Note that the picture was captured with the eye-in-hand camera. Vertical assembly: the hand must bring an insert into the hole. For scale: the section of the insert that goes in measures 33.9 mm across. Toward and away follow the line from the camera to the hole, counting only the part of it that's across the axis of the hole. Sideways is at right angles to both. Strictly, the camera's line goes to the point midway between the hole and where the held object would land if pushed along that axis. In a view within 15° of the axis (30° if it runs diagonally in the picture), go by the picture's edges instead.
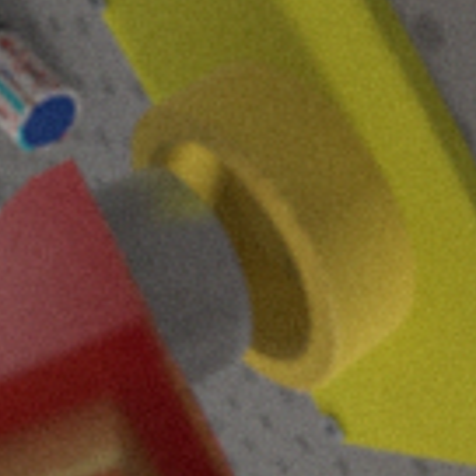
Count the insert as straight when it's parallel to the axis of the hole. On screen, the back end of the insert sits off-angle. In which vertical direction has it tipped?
Up

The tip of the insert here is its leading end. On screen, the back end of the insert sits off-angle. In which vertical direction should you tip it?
Down

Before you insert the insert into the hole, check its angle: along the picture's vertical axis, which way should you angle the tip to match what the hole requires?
Up

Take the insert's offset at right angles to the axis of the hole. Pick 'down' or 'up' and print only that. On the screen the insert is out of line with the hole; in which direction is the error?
up

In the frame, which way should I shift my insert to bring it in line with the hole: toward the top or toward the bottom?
bottom

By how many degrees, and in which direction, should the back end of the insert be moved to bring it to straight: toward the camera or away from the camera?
4°, away from the camera
